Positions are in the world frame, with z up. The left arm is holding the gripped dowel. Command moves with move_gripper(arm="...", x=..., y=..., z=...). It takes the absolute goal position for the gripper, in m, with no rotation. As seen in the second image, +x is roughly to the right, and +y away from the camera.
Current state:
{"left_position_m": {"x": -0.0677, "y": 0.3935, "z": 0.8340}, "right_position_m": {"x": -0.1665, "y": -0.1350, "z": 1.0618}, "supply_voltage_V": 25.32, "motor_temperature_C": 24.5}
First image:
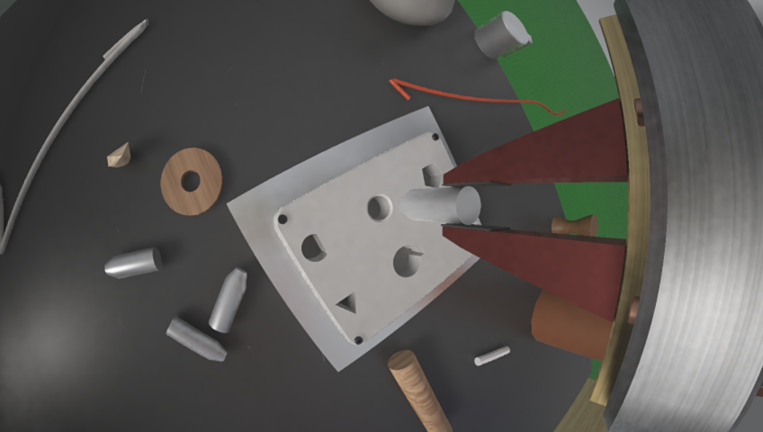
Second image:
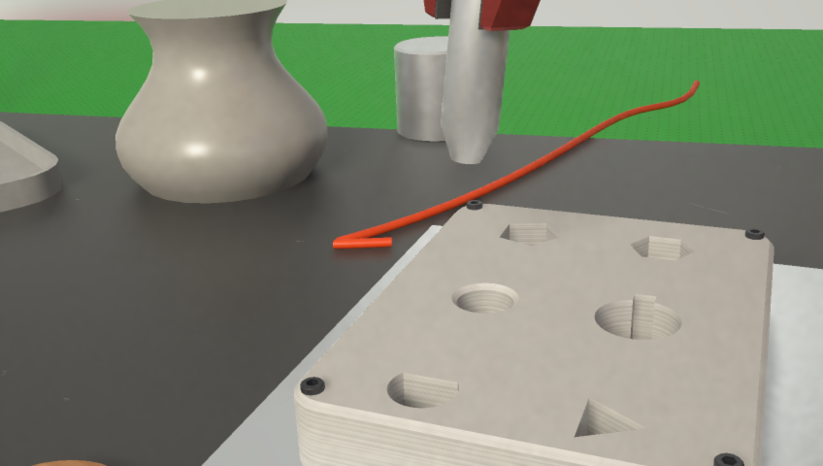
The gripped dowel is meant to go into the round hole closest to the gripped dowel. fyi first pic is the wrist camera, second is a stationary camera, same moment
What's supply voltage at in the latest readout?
25.32 V
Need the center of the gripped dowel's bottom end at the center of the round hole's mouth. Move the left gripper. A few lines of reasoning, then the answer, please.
Now at {"x": -0.0677, "y": 0.3935, "z": 0.8340}
Move by {"x": 0.0040, "y": 0.0040, "z": -0.0377}
x: -0.0677 + 0.0040 = -0.0637
y: 0.3935 + 0.0040 = 0.3975
z: 0.8340 - 0.0377 = 0.7963
So: move_gripper(arm="left", x=-0.0637, y=0.3975, z=0.7963)
